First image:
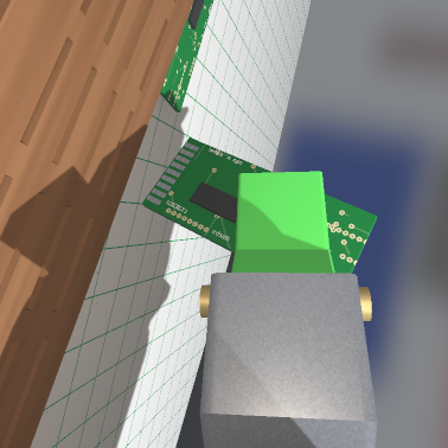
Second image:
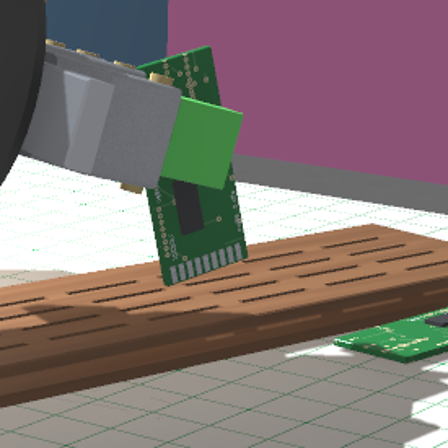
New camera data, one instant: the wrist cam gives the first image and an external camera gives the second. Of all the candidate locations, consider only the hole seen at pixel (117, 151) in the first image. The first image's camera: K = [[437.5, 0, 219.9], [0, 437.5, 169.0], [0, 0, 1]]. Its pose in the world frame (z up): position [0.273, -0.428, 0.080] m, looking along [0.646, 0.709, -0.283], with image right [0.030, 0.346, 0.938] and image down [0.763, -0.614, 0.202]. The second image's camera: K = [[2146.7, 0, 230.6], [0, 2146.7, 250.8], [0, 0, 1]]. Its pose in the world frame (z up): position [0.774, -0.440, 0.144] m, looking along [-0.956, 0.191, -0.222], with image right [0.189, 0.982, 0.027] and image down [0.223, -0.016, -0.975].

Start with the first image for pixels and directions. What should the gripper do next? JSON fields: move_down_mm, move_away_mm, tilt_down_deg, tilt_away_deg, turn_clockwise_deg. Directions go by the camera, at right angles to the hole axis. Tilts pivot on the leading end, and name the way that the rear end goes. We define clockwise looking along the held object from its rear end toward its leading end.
{"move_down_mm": -1.9, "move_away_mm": -6.4, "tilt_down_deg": -11, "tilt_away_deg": 7, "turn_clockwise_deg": -11}
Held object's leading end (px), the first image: [167, 170]
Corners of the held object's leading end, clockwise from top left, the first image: [189, 137], [190, 140], [143, 206], [141, 203]
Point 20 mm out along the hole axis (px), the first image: [197, 168]
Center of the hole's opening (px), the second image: [185, 312]
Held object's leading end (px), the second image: [206, 271]
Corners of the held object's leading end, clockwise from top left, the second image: [164, 285], [244, 256], [248, 258], [167, 287]
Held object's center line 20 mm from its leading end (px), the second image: [190, 182]
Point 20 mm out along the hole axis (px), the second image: [187, 221]
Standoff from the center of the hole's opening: 10.4 mm
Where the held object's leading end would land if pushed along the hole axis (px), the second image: [205, 319]
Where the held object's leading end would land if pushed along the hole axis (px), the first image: [128, 162]
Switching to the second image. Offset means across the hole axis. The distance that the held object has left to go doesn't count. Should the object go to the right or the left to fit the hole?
It should go to the left.
